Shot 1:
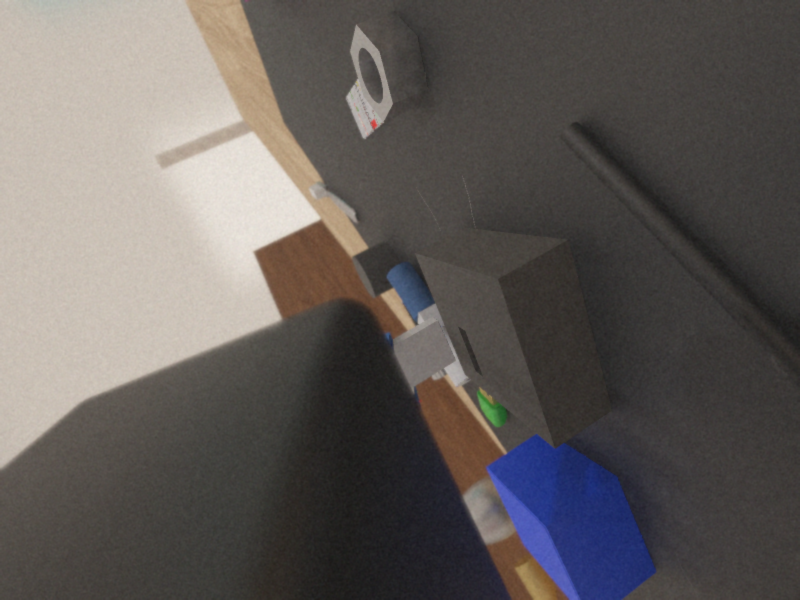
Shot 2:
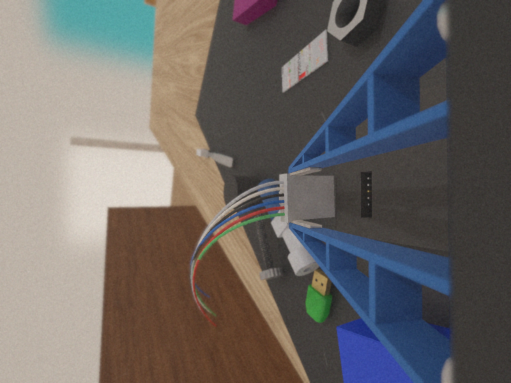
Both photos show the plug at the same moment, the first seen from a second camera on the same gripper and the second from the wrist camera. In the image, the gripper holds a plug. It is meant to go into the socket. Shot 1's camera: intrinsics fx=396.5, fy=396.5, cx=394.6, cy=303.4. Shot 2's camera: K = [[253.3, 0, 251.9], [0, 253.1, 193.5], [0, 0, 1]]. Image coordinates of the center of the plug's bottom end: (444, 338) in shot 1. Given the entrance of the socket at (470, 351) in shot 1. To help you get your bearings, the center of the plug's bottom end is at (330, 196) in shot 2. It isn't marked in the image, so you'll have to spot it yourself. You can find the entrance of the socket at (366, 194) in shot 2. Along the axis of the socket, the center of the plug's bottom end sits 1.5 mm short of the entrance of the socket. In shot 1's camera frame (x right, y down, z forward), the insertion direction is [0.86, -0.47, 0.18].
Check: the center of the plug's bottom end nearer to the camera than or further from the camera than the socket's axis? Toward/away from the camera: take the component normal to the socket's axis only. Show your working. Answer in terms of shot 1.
Shot 1: leading end at (444, 338), socket at (470, 351)
Shot 2: leading end at (330, 196), socket at (366, 194)
Let g be the gap along the axis, d the offset away from shot 1's camera, and s the offset downward in shot 1
s ≈ -9.6 mm
In shot 1 it looks 6.4 mm out along the axis: 0.96 g + 0.28 d + 0.01 s = 6.4
In shot 2 it looks 1.1 mm across the axis (down is positive): 0.52 d + 0.85 s = 1.1
Solving: g = 1.6 mm, d = 17.8 mm
So: further
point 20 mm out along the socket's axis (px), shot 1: (425, 378)
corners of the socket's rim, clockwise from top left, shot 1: (457, 326), (465, 330), (483, 377), (475, 371)
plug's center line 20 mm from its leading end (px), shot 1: (404, 362)
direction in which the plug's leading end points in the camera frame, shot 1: [0.86, -0.49, 0.15]
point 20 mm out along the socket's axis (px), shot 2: (334, 194)
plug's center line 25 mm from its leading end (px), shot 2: (291, 197)
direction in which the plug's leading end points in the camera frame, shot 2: [0.89, -0.02, 0.46]
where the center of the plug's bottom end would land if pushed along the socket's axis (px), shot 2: (332, 196)
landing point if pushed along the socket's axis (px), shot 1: (447, 336)
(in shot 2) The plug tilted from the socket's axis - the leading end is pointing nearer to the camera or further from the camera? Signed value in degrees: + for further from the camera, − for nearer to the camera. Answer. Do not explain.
-1
